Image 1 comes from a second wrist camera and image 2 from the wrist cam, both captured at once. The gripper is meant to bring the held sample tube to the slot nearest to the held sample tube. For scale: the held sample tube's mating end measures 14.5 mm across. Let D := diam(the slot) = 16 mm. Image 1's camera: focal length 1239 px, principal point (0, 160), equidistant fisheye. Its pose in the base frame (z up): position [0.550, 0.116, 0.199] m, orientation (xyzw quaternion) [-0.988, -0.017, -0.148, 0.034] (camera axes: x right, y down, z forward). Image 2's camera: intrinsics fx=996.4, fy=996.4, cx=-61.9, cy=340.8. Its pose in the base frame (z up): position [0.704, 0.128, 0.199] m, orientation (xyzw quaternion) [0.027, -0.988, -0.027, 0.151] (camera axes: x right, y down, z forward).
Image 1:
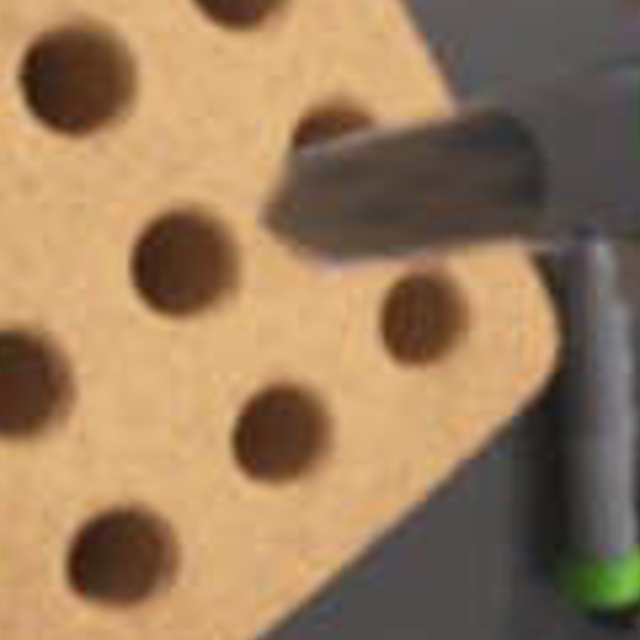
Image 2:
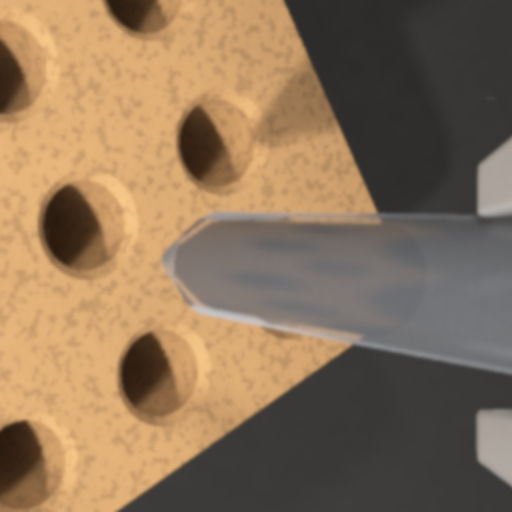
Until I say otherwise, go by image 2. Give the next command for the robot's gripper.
Tilt the held sample tube's tail end 3.9 degrees toward the top of the picture, pivoting on its tip. Move the held sample tube 7 mm toward the top of the picture. Then push it straight in.
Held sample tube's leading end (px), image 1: (270, 217)
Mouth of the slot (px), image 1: (184, 266)
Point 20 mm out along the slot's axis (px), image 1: (251, 269)
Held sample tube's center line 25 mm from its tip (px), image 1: (385, 196)
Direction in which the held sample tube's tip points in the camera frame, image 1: [-0.29, 0.13, 0.95]
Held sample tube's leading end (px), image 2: (171, 259)
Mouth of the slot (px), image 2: (88, 225)
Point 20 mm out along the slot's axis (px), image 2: (144, 218)
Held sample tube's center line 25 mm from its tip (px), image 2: (273, 270)
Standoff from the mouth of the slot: 27 mm
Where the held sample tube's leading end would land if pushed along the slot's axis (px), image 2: (92, 262)
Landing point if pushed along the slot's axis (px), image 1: (177, 221)

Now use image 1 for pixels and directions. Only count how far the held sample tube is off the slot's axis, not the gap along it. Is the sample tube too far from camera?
No

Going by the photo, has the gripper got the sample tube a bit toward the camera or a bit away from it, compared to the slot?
A bit toward the camera, 1 mm.
